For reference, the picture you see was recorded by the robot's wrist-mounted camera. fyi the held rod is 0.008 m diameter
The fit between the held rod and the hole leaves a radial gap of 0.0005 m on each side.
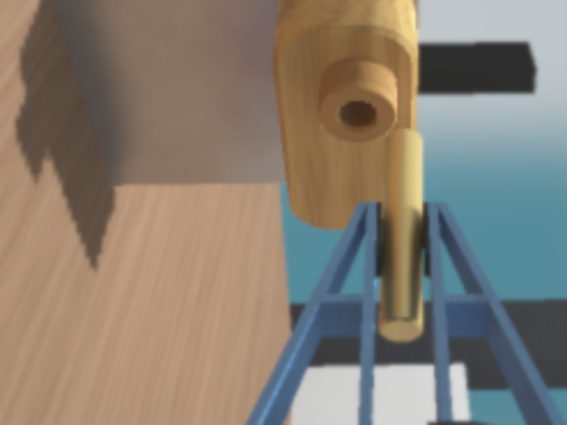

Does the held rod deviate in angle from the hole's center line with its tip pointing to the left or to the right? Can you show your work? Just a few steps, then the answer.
Tip at (403, 139)
30 mm back along its center line: (402, 254)
If it were straight, that would be at (408, 254)
The difference has a component of 6.1 px to the left
At about 5.16 px/mm, that's 6.1 / 5.16 = 1.2 mm
Its tail end leans asin(1.2 / 30) = 2° that way, so its tip points to the right
So: right

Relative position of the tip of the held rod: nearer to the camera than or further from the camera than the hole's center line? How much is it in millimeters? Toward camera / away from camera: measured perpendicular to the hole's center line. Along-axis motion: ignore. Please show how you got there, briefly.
Tip at (403, 139), hole at (357, 116)
Gap along the axis ≈ 15.3 mm
Pushed straight in, it lands at (402, 90)
Its miss has a component of 25.9 px nearer to the camera
Scale that way ≈ 3.03 px/mm
Offset = 25.9 / 3.03 = 8.5 mm
So: nearer, 8.5 mm

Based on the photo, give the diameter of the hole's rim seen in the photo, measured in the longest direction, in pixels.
38 px

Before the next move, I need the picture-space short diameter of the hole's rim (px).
27 px

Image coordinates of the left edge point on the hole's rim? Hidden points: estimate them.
(338, 116)

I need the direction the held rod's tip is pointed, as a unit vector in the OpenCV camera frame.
[0.02, -0.67, 0.74]

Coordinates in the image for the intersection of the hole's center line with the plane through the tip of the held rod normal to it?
(357, 166)

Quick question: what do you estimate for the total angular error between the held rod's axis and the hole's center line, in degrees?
2°
